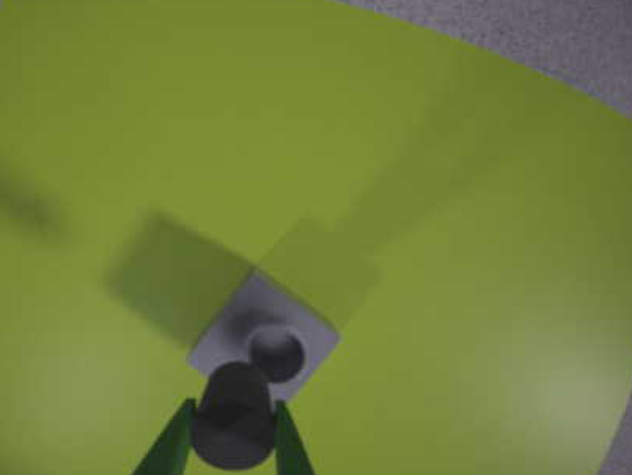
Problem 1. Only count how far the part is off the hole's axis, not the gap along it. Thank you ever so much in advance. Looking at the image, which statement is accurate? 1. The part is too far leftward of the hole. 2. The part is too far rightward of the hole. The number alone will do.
1
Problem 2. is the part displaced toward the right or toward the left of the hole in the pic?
toward the left
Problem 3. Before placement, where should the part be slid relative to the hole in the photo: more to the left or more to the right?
It should be slid more to the right.
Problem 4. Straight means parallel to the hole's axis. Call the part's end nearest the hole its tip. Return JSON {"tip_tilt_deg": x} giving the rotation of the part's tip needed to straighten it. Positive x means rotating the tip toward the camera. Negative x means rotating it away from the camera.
{"tip_tilt_deg": -6}
